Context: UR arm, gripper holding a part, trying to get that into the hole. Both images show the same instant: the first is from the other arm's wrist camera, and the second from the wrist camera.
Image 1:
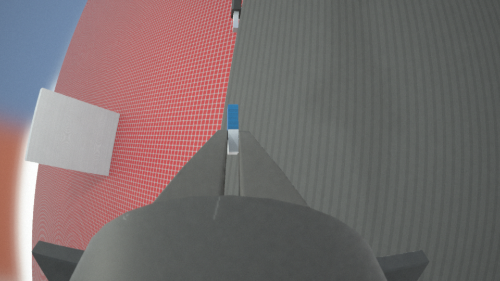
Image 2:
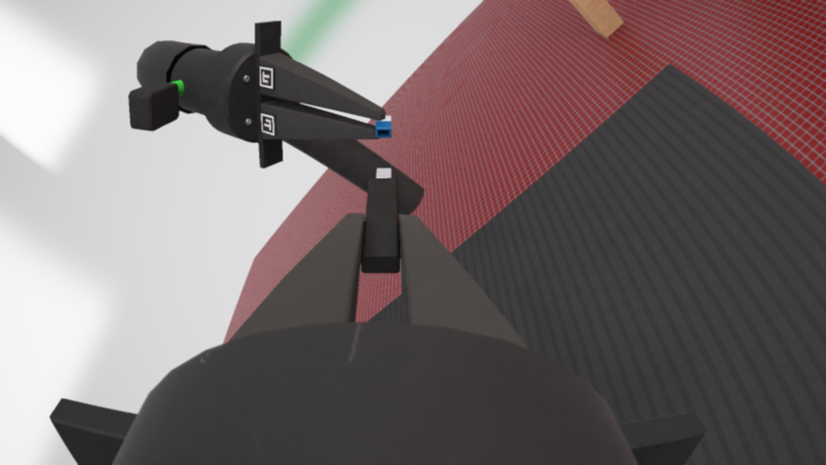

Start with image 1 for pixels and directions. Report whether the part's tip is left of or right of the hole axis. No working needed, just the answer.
Right
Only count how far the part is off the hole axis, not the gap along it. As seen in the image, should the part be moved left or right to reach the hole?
Left
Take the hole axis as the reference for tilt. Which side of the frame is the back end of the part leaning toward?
Right
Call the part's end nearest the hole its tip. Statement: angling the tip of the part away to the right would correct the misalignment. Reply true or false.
true
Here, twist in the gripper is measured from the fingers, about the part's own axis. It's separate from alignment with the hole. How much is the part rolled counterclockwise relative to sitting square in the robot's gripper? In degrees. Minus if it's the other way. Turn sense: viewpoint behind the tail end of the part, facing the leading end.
2.6
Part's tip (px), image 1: [235, 30]
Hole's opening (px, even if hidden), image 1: [232, 106]
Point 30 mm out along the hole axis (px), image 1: [232, 64]
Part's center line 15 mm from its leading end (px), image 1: [235, 13]
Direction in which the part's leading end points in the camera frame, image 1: [-0.01, 0.98, -0.19]
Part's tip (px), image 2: [384, 171]
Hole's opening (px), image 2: [383, 132]
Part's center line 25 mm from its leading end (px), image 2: [383, 195]
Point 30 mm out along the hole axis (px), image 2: [383, 148]
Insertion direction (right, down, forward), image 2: [-0.06, -0.49, 0.87]
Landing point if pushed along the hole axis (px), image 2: [383, 136]
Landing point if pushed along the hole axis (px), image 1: [235, 106]
